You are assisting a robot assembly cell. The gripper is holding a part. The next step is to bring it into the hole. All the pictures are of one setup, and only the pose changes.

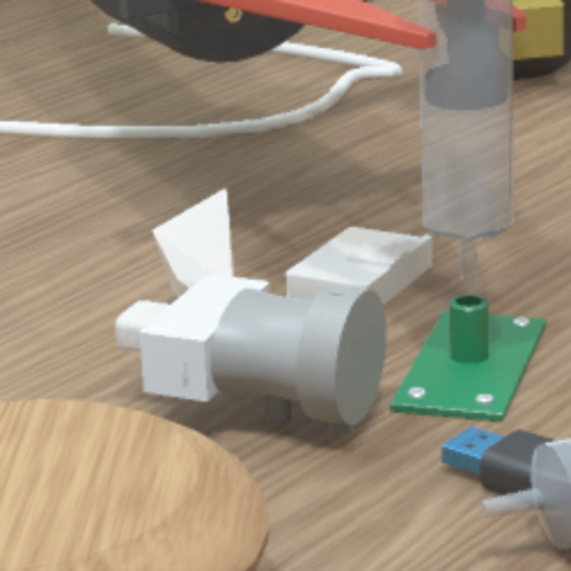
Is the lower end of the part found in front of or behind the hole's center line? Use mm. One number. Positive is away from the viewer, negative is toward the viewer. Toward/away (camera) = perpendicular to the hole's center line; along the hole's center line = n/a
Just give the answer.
0
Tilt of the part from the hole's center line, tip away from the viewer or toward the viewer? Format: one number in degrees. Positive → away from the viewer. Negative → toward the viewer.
0.0
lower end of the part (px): x=468, y=279

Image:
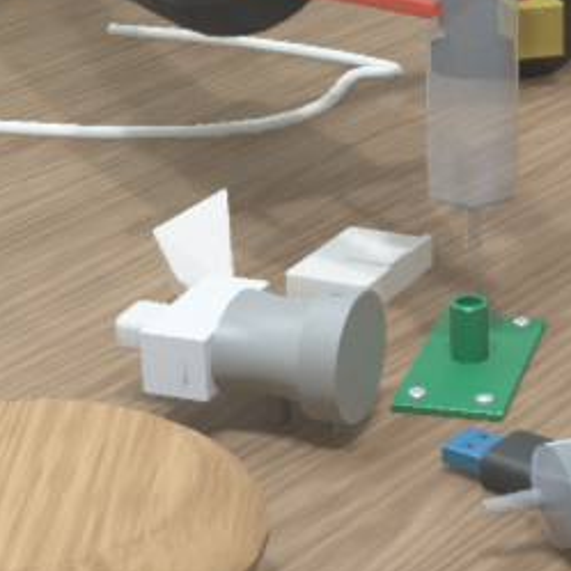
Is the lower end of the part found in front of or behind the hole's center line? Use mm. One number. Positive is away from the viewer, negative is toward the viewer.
5
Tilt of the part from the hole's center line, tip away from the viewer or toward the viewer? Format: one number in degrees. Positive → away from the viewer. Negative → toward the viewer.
0.0
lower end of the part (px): x=473, y=249

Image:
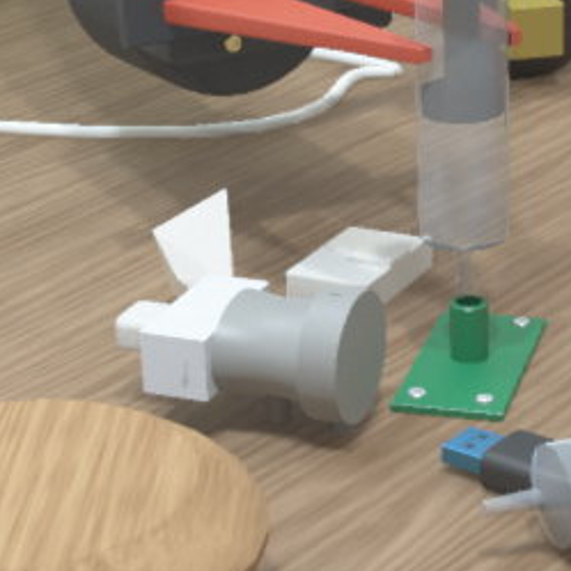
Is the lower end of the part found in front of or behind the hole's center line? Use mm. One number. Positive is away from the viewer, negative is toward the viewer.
1
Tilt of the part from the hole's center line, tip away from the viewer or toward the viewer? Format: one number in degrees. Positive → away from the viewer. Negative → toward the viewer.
0.0
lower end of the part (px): x=464, y=291

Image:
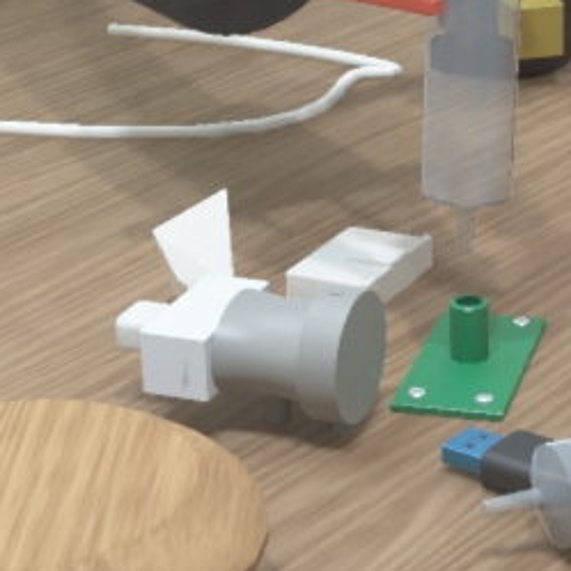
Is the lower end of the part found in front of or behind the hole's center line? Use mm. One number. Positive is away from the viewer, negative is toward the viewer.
-1
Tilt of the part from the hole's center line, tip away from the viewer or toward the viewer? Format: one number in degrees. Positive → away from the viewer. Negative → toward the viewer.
-1.6
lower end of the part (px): x=464, y=251

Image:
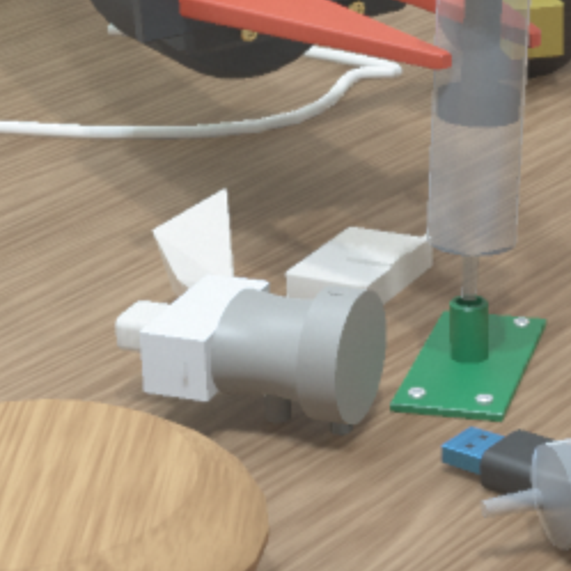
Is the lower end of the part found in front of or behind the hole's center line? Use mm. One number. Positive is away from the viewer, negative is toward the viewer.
-1
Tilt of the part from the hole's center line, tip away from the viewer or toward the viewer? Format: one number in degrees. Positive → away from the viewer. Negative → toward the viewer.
-1.4
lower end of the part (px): x=468, y=298

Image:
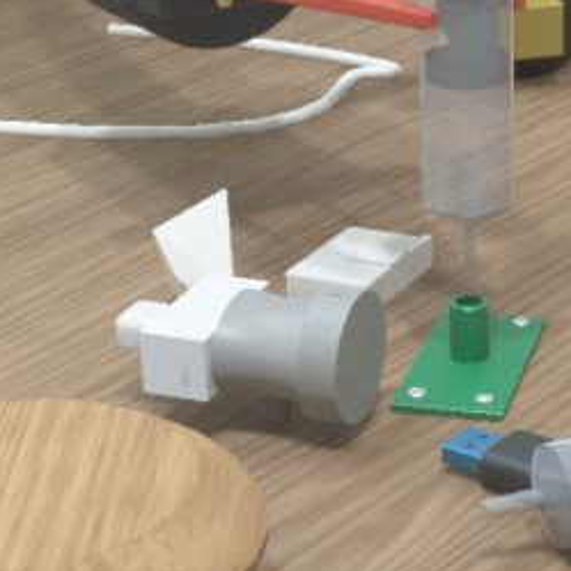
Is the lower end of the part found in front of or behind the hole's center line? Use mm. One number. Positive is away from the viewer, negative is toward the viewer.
2
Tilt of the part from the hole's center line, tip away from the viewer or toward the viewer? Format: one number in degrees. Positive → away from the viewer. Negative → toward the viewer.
0.1
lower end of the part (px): x=468, y=260

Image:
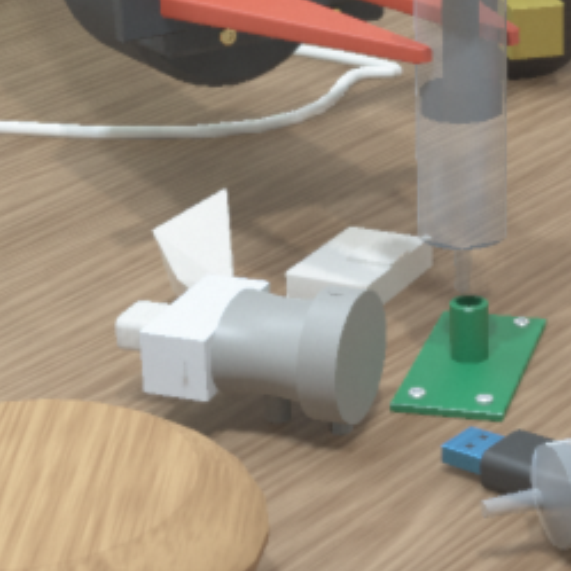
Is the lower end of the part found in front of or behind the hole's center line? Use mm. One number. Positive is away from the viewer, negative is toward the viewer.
5
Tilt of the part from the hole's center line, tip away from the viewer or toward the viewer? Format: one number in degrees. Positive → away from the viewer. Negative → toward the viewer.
0.2
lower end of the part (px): x=462, y=290

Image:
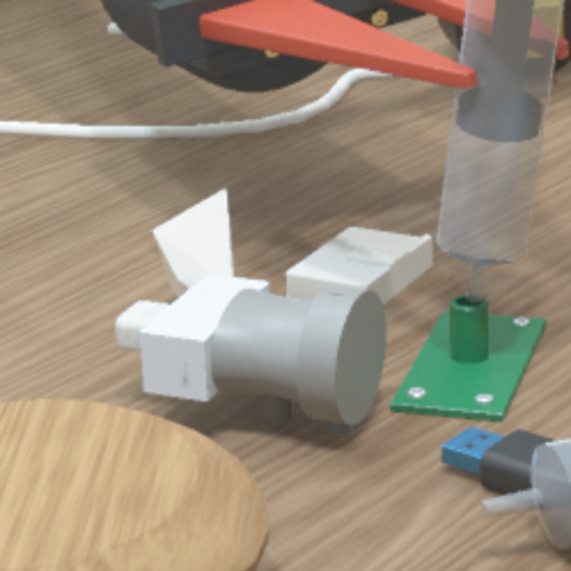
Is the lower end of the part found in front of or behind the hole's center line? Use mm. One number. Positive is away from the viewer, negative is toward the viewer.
0
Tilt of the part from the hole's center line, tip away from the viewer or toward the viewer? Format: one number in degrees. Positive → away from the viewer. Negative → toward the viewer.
5.0
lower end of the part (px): x=473, y=299
